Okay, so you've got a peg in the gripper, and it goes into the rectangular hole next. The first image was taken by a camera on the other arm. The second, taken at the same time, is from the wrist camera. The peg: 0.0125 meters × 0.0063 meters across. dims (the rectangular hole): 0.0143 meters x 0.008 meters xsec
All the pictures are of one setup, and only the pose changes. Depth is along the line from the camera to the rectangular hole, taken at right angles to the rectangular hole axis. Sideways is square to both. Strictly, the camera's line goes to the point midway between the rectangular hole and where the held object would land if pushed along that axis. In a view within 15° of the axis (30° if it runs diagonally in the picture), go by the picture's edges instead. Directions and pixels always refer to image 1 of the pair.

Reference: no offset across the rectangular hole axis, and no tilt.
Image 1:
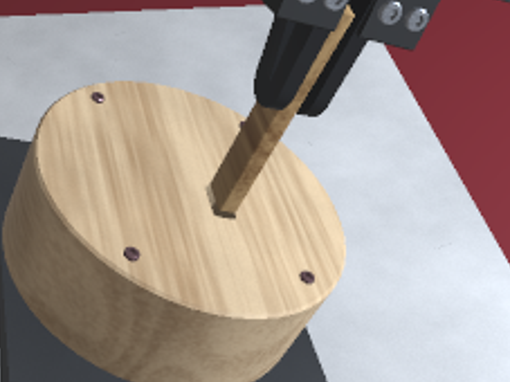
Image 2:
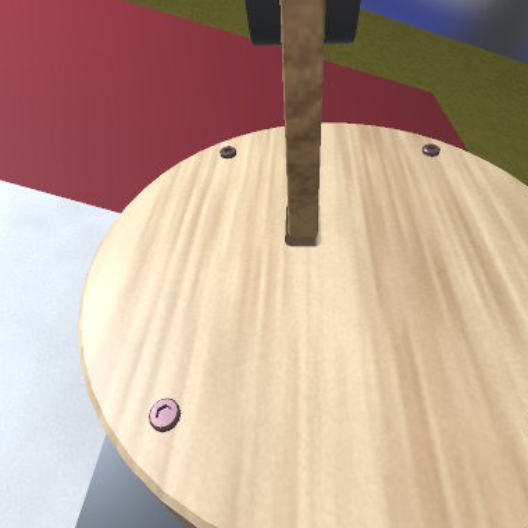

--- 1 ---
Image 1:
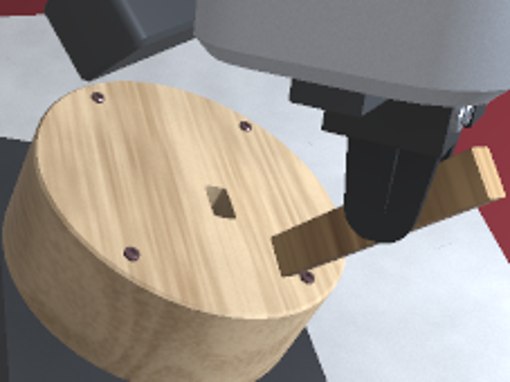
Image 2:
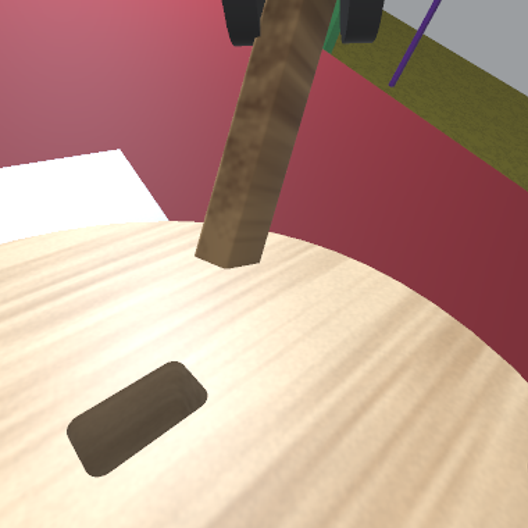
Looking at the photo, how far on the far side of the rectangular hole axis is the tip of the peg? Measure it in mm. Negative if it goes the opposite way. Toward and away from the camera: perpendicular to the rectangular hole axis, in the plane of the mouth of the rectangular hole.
-10.6
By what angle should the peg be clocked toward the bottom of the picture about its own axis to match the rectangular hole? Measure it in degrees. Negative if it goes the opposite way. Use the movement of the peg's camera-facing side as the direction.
-17
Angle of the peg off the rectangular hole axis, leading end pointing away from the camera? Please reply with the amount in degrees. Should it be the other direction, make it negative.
16
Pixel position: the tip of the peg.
[283, 256]
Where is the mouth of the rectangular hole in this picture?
[220, 202]

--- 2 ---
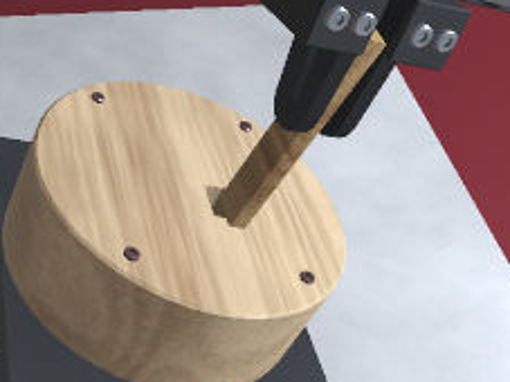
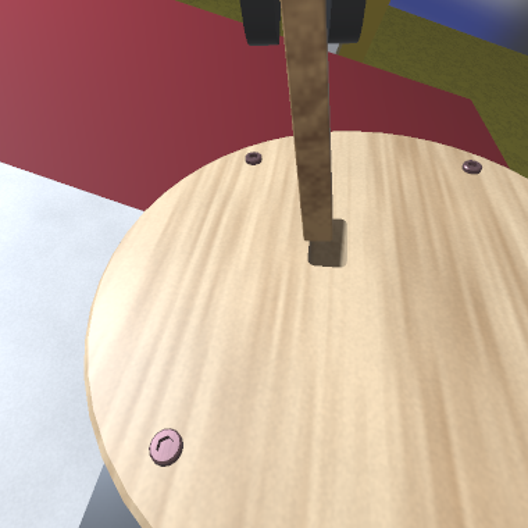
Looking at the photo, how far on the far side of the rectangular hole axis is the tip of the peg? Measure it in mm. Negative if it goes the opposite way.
-2.9
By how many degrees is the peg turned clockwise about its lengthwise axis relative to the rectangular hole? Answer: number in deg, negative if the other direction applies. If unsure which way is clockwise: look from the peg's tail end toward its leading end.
-2
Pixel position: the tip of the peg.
[232, 212]
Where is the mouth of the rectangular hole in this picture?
[220, 202]

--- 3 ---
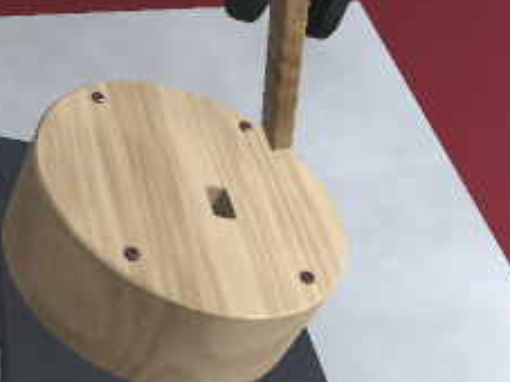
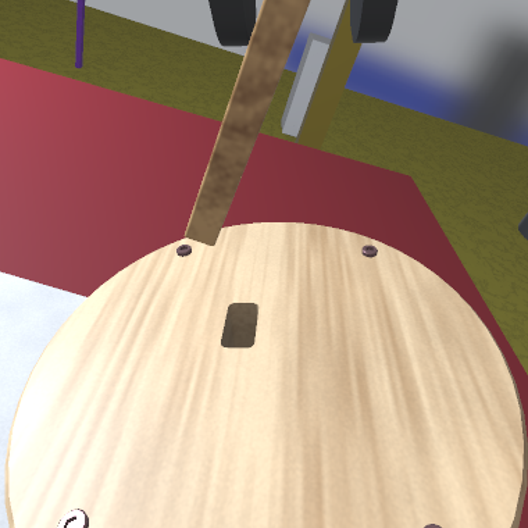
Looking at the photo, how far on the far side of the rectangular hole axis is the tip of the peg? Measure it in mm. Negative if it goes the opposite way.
2.5
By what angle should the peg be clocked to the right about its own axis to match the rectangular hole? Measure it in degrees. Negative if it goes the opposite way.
0
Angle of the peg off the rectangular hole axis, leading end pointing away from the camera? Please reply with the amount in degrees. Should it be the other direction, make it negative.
15
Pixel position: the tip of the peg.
[276, 134]
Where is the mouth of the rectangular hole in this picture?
[220, 202]

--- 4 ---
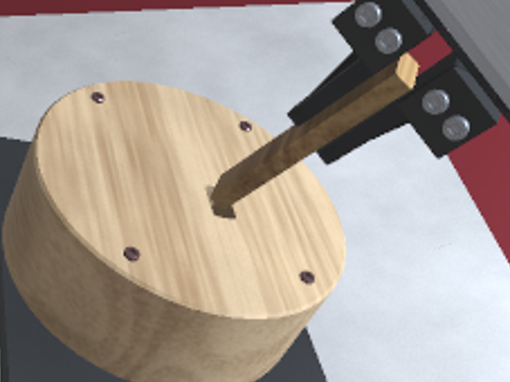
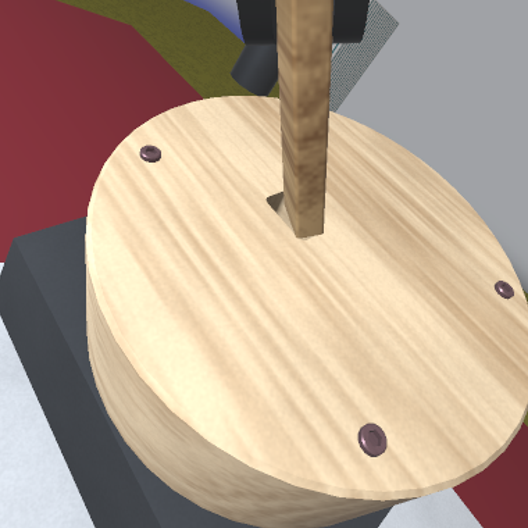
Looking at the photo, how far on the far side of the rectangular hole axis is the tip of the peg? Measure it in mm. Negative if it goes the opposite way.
2.4
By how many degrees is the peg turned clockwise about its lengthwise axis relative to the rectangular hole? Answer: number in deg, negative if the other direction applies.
29
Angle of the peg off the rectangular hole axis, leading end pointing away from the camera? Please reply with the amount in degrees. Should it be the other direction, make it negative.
7
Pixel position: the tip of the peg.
[222, 192]
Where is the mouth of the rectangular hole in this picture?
[220, 202]

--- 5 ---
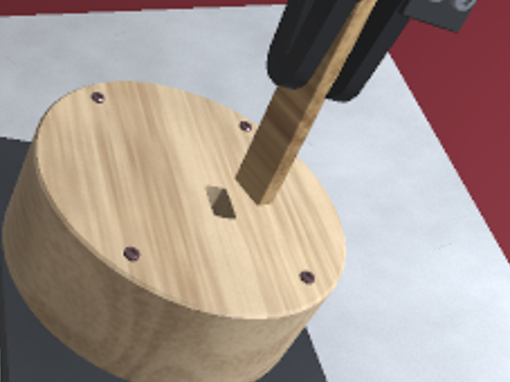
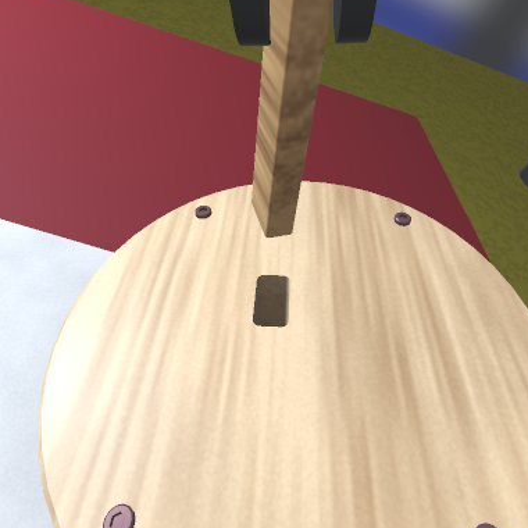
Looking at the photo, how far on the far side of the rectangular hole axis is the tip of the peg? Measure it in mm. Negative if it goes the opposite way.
-8.7
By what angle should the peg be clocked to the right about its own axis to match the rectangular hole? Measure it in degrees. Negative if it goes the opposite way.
-20
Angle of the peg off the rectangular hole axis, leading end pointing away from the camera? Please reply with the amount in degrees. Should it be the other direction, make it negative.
3
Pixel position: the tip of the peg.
[253, 190]
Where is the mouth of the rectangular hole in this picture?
[220, 202]
